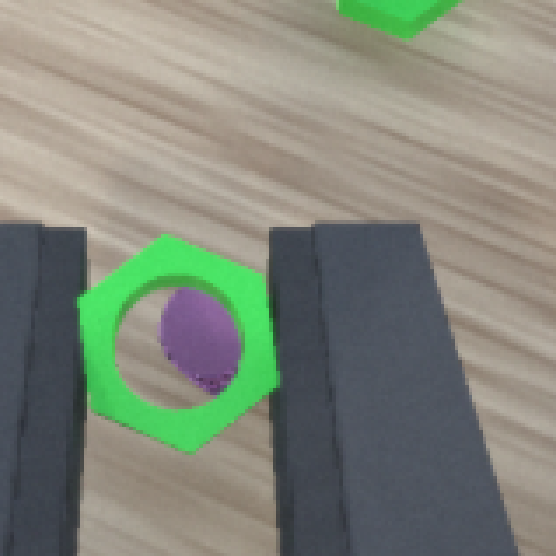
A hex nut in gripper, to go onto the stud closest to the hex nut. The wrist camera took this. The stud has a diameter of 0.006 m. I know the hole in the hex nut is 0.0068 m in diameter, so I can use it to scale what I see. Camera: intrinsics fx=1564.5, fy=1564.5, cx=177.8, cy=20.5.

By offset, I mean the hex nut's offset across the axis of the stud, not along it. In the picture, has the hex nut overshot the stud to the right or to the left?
It has overshot to the left.

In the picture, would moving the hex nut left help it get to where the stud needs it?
No

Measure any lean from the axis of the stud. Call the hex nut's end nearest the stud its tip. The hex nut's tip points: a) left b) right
a

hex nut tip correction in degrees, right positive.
6

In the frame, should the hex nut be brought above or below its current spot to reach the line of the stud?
Above
